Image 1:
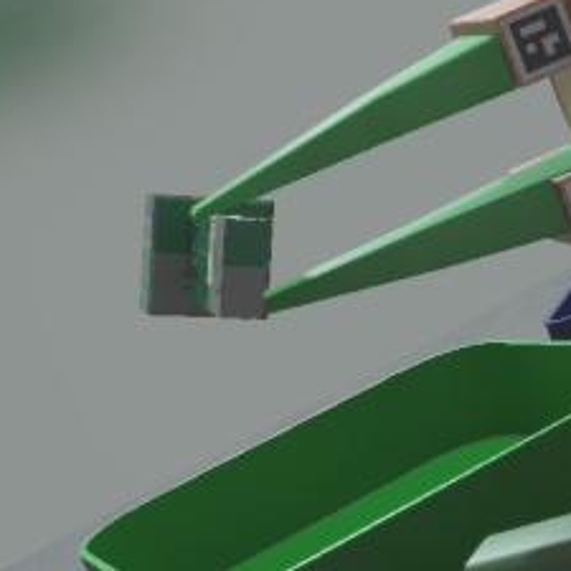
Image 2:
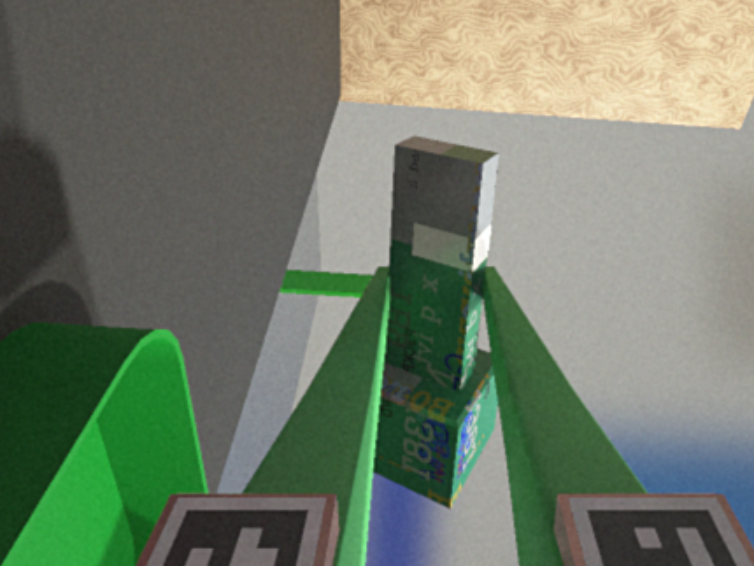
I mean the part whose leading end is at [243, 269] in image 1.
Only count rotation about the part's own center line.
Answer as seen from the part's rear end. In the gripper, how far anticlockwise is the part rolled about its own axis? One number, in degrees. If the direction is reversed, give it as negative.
27

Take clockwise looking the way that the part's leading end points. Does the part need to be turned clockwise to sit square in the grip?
yes

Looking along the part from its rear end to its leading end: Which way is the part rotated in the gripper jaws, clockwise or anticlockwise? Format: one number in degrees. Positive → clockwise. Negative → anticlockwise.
-27
